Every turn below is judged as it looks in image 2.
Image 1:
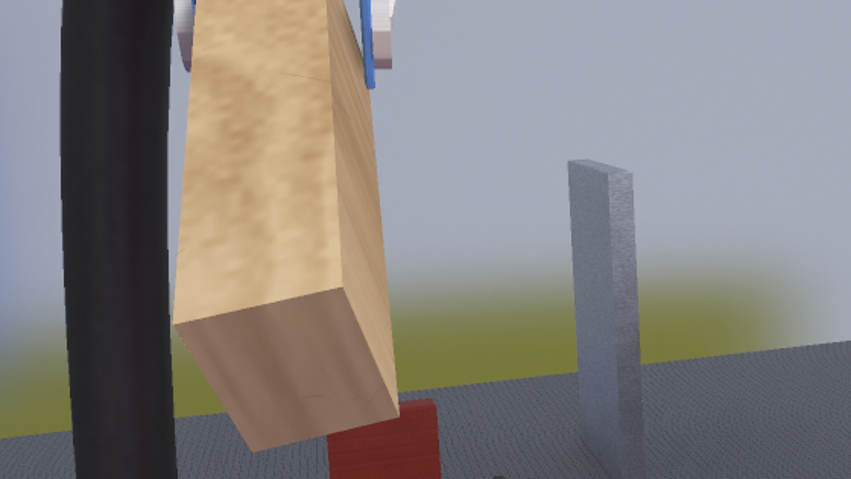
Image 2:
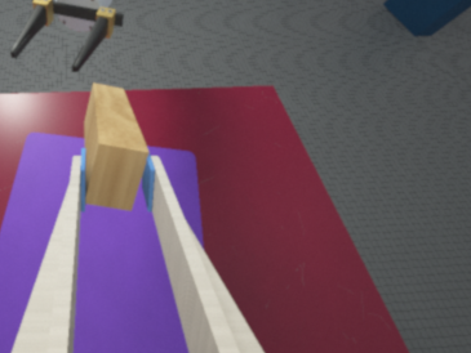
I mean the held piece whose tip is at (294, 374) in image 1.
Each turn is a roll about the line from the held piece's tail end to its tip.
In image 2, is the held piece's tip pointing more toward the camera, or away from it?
away
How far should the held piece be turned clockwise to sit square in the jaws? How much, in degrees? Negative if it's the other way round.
-12
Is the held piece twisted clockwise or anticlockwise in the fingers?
clockwise
